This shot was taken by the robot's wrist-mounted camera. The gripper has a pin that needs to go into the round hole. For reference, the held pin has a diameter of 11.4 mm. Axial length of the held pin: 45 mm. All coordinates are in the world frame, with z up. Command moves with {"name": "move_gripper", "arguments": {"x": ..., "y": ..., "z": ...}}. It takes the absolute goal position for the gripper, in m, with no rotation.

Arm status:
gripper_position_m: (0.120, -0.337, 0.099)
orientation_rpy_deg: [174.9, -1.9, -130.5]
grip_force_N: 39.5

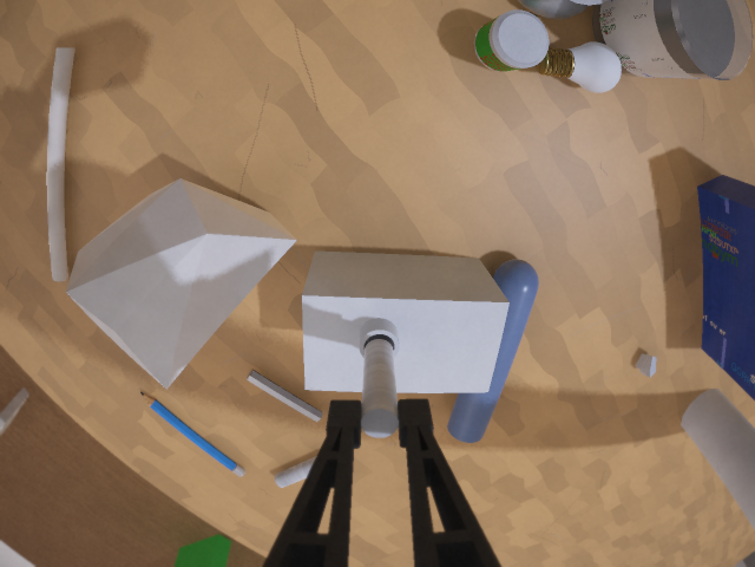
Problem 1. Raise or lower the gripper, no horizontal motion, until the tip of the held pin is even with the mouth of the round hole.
{"name": "move_gripper", "arguments": {"x": 0.120, "y": -0.337, "z": 0.097}}
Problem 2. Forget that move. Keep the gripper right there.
{"name": "move_gripper", "arguments": {"x": 0.120, "y": -0.337, "z": 0.099}}
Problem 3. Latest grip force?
39.5 N
